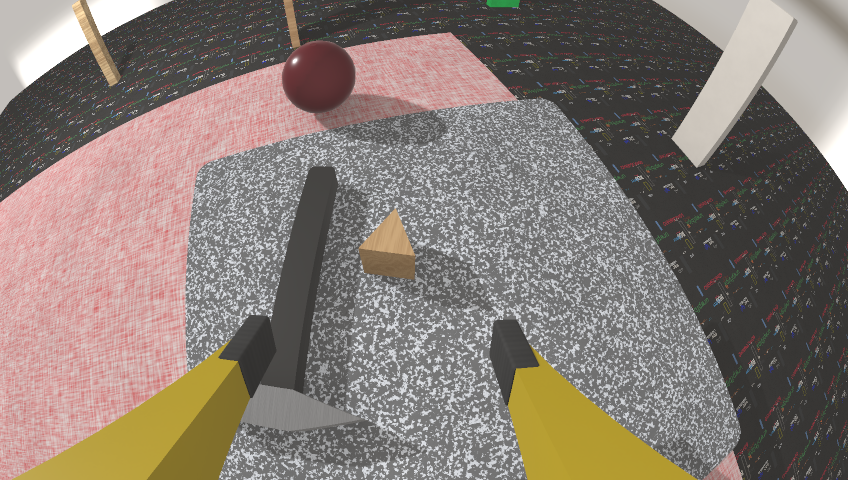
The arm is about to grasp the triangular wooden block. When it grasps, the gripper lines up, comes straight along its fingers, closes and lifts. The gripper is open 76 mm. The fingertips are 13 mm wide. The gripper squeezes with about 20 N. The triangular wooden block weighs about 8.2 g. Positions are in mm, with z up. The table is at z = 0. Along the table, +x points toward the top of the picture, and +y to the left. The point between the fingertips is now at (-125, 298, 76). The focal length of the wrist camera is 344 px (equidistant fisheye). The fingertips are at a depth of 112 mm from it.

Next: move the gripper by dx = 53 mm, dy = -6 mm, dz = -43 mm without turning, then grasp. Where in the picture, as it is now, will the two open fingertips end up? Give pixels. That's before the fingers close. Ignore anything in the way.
(330, 260) and (476, 261)

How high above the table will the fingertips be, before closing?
33 mm

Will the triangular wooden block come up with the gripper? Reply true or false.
false

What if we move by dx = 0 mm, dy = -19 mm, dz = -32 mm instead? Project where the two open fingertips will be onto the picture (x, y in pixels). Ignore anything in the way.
(341, 358) and (517, 356)

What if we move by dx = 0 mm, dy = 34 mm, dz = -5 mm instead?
(202, 329) and (390, 342)
